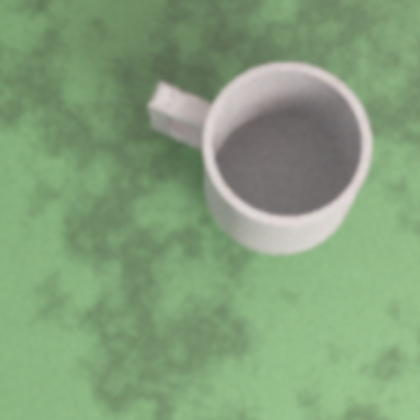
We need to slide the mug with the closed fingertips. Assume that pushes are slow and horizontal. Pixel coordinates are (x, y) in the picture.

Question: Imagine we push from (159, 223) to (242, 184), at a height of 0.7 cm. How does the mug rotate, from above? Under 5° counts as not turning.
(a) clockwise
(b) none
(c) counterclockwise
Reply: b
